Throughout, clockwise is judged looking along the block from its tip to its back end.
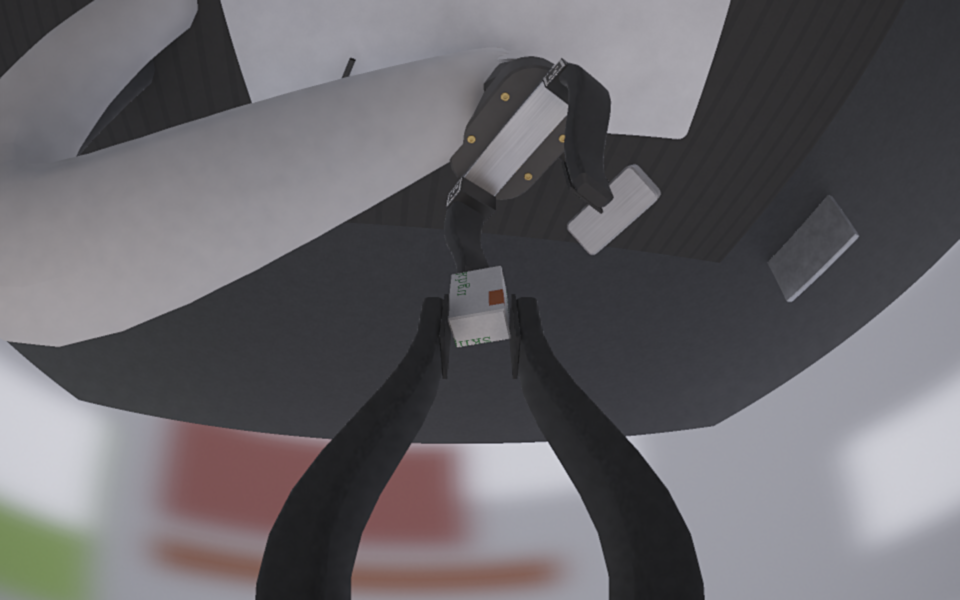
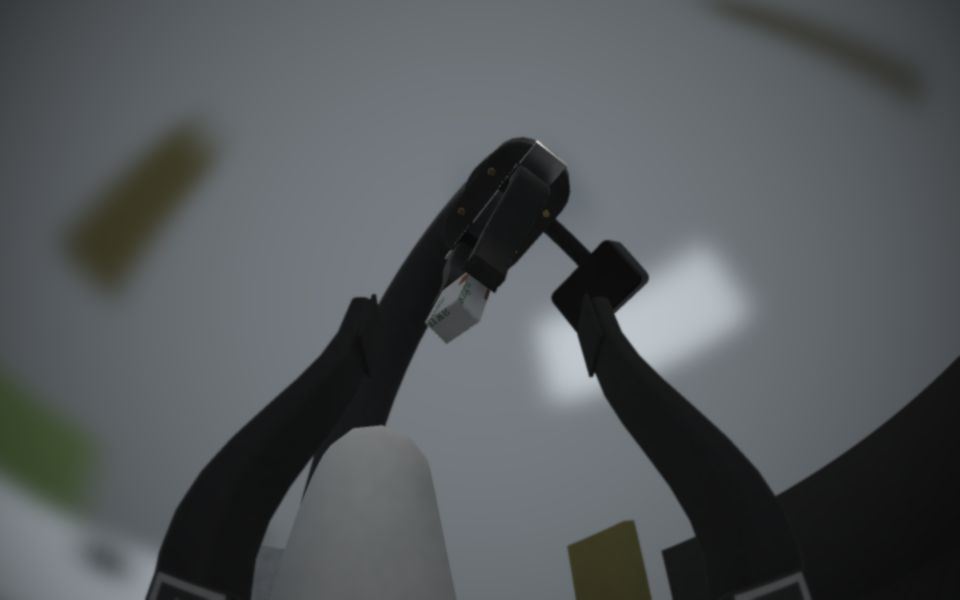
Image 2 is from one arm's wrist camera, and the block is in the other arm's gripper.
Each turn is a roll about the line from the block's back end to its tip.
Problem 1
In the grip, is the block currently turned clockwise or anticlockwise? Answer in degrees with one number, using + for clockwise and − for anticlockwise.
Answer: 12

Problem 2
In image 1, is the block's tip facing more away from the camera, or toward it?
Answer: away
